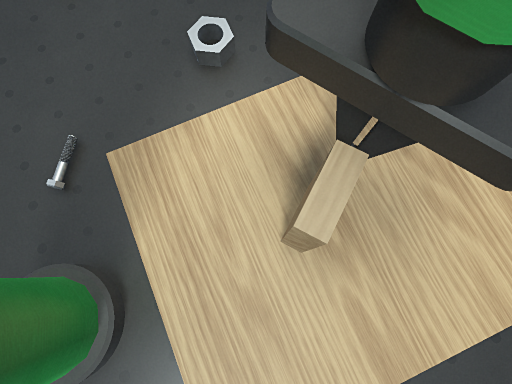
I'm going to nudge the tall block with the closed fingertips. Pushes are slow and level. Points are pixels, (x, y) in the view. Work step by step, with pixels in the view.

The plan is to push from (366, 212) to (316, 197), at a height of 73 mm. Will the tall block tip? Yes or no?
Center of mass: (315, 207)
The push is 73 mm up, and the edge of the base is 10 mm past the center of mass.
Tipping takes table friction over about 0.1, and most tables have more.
Answer: Yes
